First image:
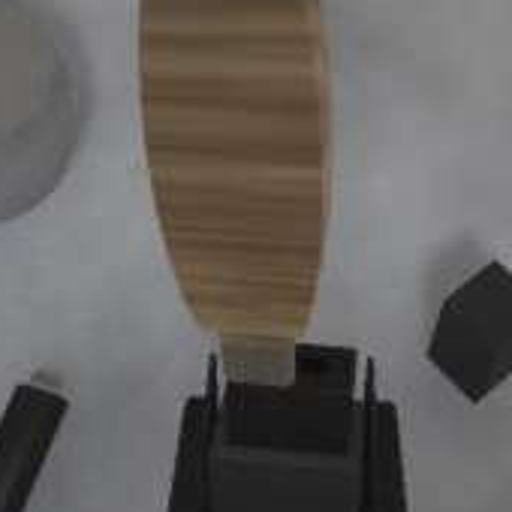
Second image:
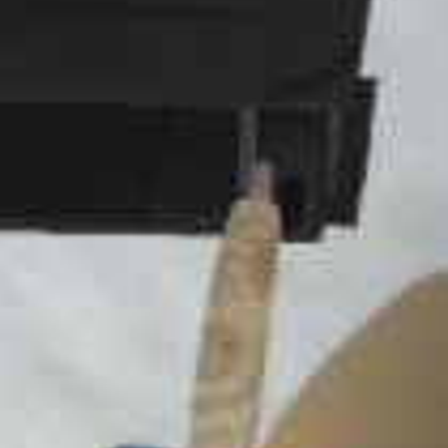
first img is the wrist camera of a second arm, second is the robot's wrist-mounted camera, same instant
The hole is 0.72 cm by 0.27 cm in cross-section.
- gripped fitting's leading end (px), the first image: [259, 376]
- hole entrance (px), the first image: [293, 363]
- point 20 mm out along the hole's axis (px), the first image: [302, 169]
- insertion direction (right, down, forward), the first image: [-0.02, 0.79, 0.61]
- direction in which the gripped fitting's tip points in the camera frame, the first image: [0.04, 0.73, 0.68]
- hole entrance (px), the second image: [290, 205]
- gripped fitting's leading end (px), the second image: [261, 187]
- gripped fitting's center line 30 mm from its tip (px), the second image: [223, 425]
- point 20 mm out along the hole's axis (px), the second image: [290, 364]
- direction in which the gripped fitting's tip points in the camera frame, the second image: [0.15, -0.80, 0.58]
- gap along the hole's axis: 0.4 mm
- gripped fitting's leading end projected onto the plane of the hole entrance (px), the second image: [261, 185]
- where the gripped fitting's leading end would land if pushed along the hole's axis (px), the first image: [259, 379]
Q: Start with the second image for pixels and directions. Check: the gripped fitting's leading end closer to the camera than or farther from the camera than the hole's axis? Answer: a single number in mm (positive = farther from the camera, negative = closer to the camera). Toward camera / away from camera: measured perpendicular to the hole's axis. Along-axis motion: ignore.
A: -2.8
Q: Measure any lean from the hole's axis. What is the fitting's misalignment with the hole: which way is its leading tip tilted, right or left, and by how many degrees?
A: Right, 5.7 degrees
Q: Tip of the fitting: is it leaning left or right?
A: Right.
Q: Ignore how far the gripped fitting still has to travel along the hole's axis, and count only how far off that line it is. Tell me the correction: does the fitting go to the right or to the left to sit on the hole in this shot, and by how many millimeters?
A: To the right, 2.8 millimeters
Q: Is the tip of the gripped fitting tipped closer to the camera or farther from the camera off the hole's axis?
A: farther
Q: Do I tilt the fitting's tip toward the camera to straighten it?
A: Yes.
